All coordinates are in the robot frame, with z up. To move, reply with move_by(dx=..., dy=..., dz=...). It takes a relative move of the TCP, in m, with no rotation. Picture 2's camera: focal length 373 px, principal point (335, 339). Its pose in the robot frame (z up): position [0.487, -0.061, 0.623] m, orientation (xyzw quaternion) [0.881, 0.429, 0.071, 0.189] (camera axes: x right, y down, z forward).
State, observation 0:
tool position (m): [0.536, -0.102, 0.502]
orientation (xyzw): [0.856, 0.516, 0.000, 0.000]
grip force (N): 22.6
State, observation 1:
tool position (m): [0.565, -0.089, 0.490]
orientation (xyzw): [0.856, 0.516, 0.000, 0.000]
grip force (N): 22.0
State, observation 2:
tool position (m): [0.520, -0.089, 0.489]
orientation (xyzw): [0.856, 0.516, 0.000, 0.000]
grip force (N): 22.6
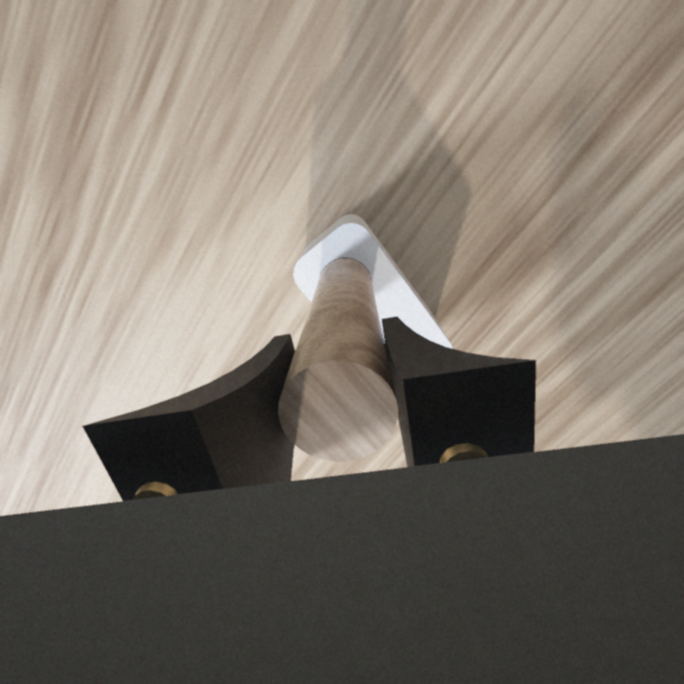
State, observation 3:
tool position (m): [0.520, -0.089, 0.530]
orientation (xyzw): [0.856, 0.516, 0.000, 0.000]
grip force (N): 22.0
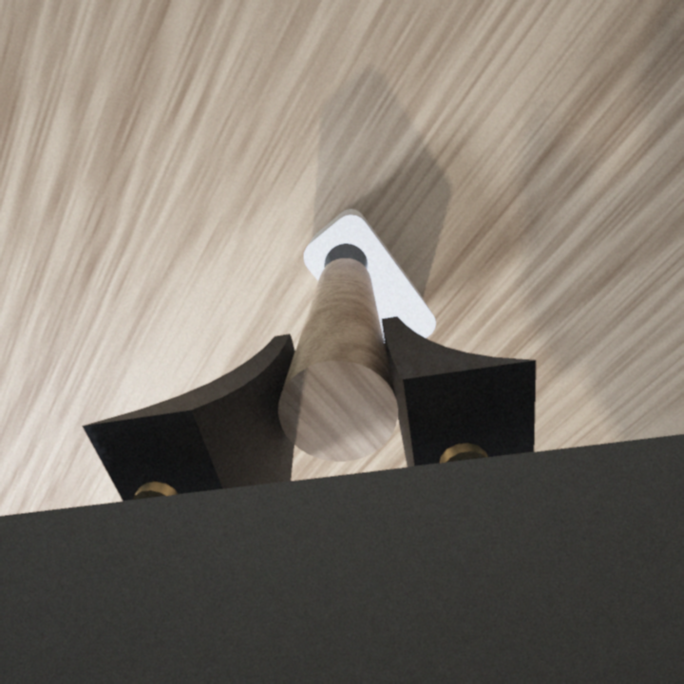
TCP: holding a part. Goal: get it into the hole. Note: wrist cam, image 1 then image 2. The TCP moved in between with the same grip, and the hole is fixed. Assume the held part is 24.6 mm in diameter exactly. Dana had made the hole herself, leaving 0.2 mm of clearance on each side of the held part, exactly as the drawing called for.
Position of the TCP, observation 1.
[0.565, -0.089, 0.490]

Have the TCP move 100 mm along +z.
move_by(dx=0.000, dy=0.000, dz=0.100)

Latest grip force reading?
22.0 N

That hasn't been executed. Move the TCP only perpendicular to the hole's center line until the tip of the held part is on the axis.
move_by(dx=0.000, dy=0.000, dz=0.000)
